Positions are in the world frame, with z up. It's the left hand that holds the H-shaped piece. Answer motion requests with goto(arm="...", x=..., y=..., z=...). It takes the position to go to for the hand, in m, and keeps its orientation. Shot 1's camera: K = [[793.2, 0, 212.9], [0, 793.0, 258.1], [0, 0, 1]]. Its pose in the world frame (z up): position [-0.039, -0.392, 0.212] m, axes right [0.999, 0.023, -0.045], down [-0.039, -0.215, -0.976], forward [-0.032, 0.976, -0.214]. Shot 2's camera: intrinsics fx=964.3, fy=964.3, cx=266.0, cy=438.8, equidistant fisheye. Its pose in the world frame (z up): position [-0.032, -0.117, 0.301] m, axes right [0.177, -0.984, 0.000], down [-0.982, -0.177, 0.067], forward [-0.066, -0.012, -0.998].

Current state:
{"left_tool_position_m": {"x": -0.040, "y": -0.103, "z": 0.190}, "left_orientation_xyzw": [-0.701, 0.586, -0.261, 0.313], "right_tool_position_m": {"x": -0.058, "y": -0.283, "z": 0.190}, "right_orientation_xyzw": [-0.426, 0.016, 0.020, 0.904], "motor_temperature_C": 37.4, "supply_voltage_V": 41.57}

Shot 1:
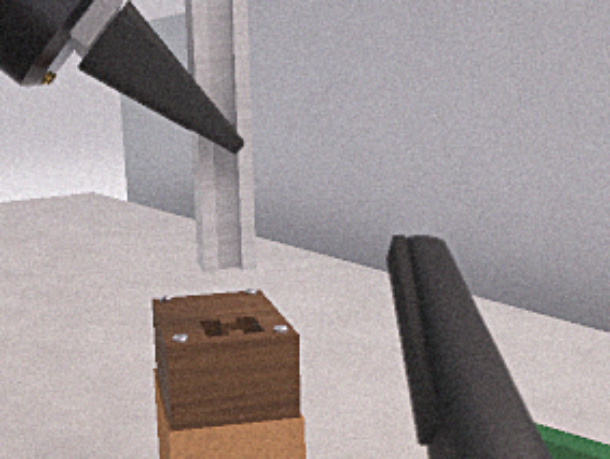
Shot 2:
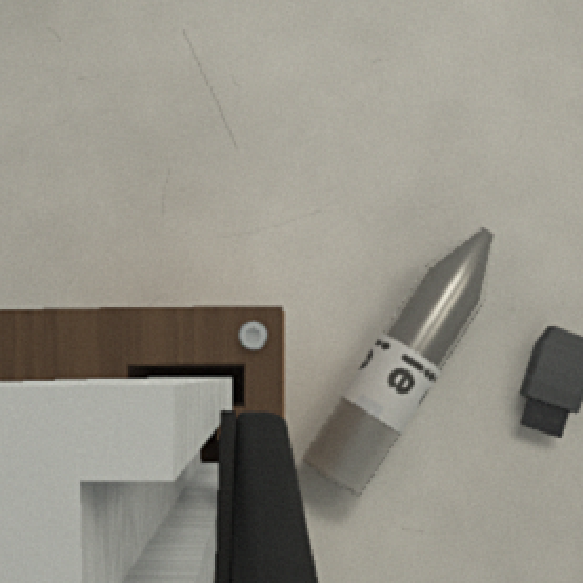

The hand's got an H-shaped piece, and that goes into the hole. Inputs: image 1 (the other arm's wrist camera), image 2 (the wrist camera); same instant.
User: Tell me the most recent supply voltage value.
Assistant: 41.57 V
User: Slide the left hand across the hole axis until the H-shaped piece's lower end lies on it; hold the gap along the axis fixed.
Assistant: goto(arm="left", x=-0.039, y=-0.103, z=0.190)
